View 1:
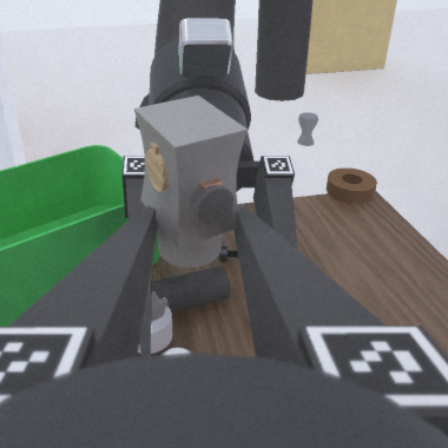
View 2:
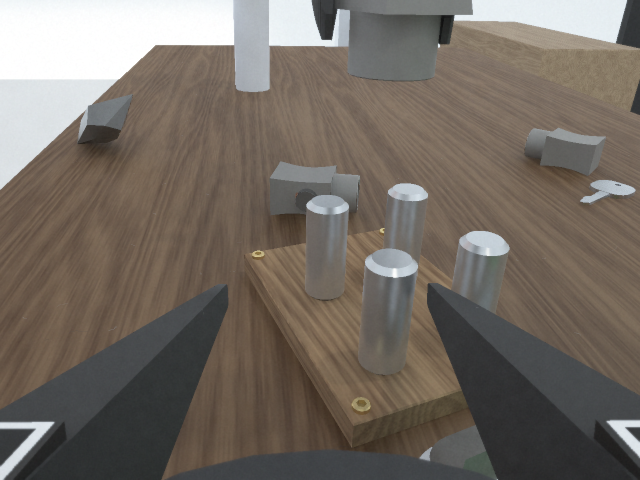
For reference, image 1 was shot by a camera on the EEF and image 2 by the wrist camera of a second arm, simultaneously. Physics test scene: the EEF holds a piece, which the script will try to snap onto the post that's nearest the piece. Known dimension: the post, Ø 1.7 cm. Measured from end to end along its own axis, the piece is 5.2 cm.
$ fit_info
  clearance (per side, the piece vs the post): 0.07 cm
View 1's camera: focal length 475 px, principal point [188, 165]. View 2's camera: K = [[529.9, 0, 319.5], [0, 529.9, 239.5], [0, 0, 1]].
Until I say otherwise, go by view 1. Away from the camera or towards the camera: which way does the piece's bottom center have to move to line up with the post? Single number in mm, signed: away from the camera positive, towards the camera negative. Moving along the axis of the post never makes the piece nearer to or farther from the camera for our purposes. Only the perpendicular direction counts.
-2.7

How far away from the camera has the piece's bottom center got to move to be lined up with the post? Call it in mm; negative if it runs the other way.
-2.7

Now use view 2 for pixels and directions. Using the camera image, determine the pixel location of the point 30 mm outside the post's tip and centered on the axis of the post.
[401, 169]

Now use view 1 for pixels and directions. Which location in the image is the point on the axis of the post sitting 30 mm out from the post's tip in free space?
[175, 307]

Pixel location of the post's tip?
[177, 360]

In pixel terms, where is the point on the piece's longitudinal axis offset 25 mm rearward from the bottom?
[188, 190]

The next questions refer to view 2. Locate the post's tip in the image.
[391, 258]

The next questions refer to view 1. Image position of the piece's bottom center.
[189, 247]

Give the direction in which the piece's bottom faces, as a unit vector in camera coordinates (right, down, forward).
[0.01, 0.87, 0.50]

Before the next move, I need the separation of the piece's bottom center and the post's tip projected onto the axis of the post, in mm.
57.5

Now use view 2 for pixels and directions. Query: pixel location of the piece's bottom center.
[390, 74]

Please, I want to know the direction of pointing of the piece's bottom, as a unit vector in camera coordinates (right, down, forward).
[-0.03, 0.90, 0.43]

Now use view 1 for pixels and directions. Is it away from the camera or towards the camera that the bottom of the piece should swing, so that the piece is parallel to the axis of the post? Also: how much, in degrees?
2 deg towards

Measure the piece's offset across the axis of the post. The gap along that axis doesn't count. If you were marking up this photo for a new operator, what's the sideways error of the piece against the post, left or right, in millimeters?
Right, 5.8 mm

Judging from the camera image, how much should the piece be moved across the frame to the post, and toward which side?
5.8 mm toward the left

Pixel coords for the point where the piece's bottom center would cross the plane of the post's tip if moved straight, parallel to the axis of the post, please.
[191, 354]

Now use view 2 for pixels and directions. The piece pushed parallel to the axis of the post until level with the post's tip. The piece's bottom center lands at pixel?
[374, 261]

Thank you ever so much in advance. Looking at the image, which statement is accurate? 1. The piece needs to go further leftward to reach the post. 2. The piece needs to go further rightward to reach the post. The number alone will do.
2

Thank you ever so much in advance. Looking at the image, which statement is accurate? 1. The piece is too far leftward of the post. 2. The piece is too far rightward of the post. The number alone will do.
1
